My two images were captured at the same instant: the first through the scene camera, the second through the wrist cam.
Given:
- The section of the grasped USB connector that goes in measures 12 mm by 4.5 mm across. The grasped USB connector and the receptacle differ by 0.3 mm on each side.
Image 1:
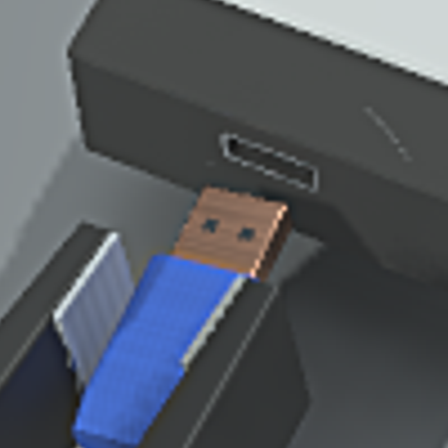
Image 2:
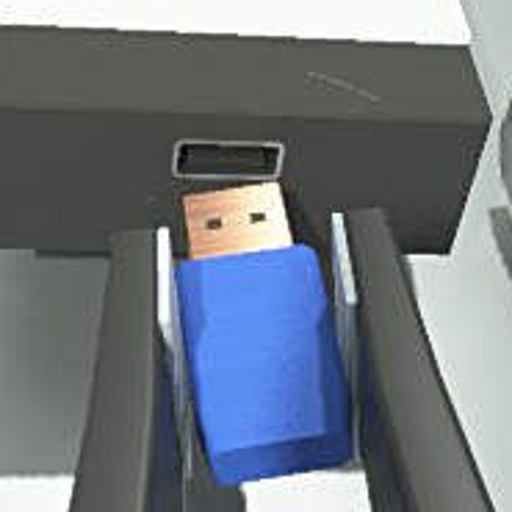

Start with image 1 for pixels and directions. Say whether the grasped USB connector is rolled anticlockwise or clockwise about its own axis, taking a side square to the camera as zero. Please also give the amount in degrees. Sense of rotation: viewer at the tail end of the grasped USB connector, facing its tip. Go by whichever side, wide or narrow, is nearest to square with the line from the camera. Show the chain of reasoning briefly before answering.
Across its tip, its midline runs from (209, 193) to (291, 213)
Square to the camera, that would run from (208, 183) to (291, 224)
So it's rolled about 27° anticlockwise
Answer: 27 degrees anticlockwise

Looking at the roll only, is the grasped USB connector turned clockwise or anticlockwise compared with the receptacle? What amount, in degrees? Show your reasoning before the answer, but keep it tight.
Across its tip, its midline runs from (209, 193) to (291, 213)
Matched to the receptacle, that would run from (207, 189) to (292, 218)
So it's rolled about 11° anticlockwise
Answer: 11 degrees anticlockwise

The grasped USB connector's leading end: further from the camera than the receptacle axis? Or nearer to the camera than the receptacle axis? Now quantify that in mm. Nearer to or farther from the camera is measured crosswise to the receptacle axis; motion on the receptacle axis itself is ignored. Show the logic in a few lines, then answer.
Image 1: tip at (250, 203), receptacle at (270, 161)
Image 2: tip at (230, 201), receptacle at (227, 160)
Let g be the gap along the axis, d the offset away from image 1's camera, and s the offset to the right in image 1
s ≈ 0.3 mm
In image 1 it looks 6.0 mm out along the axis: 0.9 g + 0.44 d = 6.0
In image 2 it looks -0.3 mm across the axis (right is positive): -0.49 d + 0.87 s = -0.3
Solving: g = 6.1 mm, d = 1.1 mm
Answer: 1.1 mm further

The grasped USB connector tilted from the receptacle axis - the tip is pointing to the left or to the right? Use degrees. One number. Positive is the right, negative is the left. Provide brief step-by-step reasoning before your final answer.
Tip at (250, 203)
30 mm back along its center line: (156, 395)
If it were straight, that would be at (146, 392)
The difference has a component of 10.1 px to the right
At about 7.96 px/mm, that's 10.1 / 7.96 = 1.3 mm
Its tail end leans asin(1.3 / 30) = 2° that way, so its tip points to the left
Answer: -2
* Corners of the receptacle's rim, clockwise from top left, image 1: (225, 134), (313, 168), (314, 188), (228, 154)
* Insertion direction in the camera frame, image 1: [0.45, -0.76, 0.47]
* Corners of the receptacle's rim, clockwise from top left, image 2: (179, 143), (280, 146), (274, 176), (175, 173)
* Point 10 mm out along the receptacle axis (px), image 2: (235, 215)
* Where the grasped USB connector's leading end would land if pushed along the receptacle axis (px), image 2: (226, 167)
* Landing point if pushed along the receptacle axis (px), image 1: (270, 166)

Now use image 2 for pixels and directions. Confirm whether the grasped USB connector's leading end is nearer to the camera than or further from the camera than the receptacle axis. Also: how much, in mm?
1.3 mm further

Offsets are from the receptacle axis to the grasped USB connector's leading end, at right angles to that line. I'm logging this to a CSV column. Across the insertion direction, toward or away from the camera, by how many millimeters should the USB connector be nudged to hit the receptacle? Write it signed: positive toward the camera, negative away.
1.3
